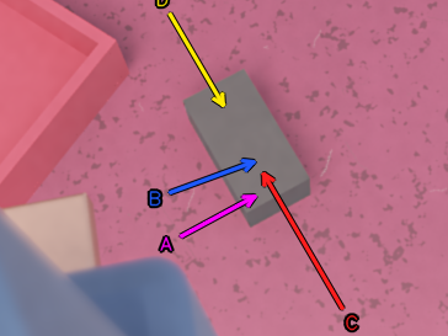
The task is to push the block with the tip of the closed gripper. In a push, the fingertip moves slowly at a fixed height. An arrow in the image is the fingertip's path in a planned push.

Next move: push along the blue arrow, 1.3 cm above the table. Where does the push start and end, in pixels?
From [170, 192] to [253, 162]

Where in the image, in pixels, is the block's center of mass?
[247, 148]

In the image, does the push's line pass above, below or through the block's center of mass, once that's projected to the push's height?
Below it

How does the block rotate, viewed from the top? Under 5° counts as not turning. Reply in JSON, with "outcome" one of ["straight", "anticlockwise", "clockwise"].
{"outcome": "anticlockwise"}
